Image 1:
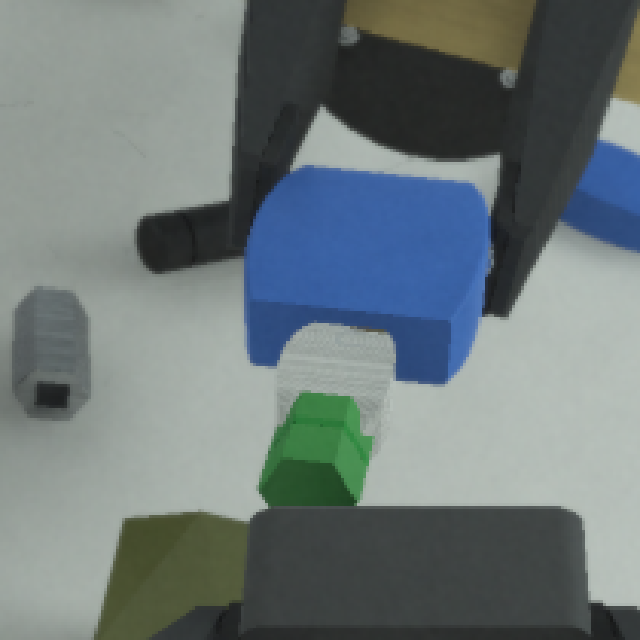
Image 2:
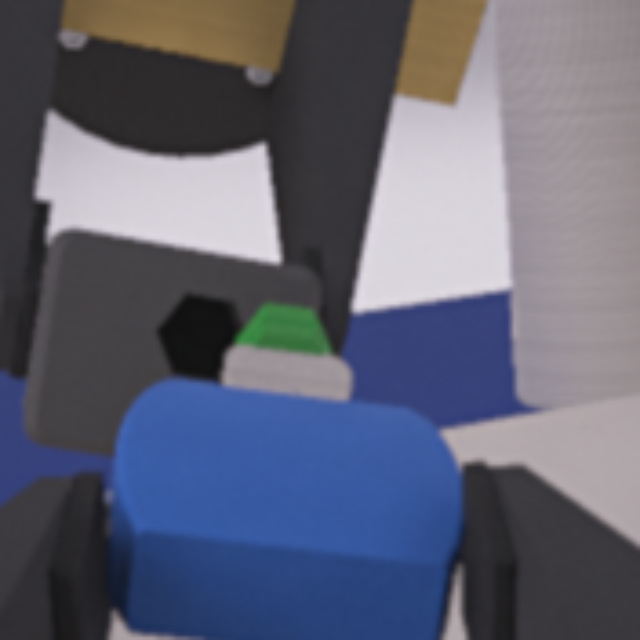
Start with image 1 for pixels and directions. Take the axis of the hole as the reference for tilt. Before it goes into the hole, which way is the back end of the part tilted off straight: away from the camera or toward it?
The back end is tilted 14° away from the camera.
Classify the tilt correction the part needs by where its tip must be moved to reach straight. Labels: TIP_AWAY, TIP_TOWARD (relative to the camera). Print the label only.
TIP_AWAY
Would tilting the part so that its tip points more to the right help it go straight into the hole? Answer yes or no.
yes
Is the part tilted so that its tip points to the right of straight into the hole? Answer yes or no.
no
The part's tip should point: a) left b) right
b
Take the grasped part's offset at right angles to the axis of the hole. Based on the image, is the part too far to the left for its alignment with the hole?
Yes
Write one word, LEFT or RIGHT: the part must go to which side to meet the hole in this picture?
RIGHT
